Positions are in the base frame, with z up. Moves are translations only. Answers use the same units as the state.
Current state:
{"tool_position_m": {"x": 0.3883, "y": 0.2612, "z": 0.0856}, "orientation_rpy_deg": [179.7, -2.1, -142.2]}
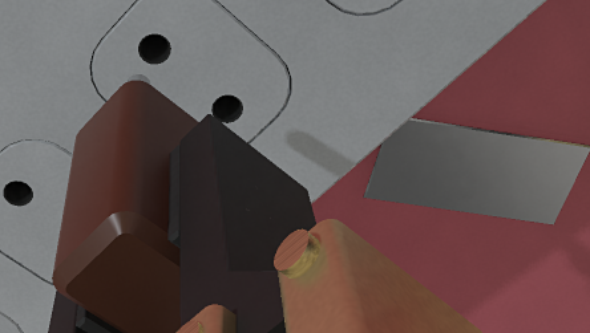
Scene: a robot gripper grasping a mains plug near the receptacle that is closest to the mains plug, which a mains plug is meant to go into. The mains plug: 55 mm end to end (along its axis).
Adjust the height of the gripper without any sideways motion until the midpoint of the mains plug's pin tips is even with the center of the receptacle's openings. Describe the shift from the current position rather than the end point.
{"x": 0.0000, "y": 0.0000, "z": -0.0164}
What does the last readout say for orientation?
[179.7, -2.1, -142.2]
